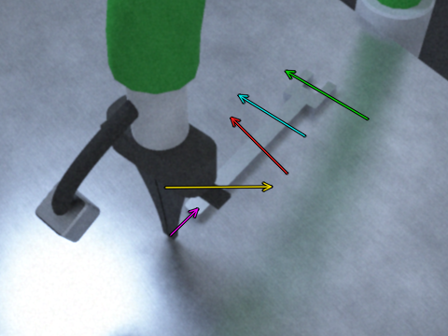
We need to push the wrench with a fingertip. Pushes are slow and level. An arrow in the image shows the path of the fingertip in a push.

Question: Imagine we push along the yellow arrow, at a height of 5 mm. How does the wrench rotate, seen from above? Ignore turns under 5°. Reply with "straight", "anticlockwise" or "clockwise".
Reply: anticlockwise
